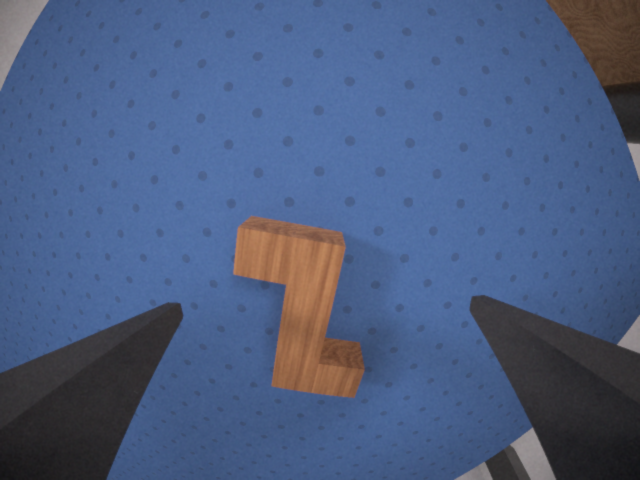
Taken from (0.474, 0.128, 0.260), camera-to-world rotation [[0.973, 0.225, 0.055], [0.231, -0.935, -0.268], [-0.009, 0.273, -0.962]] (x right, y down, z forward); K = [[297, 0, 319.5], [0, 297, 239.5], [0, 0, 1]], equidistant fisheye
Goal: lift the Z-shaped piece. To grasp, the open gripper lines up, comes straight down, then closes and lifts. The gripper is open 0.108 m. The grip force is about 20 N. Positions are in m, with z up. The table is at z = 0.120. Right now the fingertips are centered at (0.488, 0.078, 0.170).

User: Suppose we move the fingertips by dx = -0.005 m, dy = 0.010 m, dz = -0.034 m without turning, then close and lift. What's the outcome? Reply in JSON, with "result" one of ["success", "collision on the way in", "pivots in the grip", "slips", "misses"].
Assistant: {"result": "success"}

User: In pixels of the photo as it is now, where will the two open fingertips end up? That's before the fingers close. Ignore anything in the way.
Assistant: (204, 253) and (438, 247)

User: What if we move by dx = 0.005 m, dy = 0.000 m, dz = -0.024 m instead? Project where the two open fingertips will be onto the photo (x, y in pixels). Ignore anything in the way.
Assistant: (214, 285) and (456, 279)

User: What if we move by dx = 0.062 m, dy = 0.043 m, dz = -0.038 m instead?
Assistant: (362, 215) and (550, 215)

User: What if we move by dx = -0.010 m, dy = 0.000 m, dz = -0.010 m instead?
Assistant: (169, 291) and (438, 287)

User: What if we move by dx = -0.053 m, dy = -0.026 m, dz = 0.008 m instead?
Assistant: (75, 329) and (314, 351)

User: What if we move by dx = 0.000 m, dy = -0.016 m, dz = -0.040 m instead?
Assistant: (212, 298) and (424, 294)
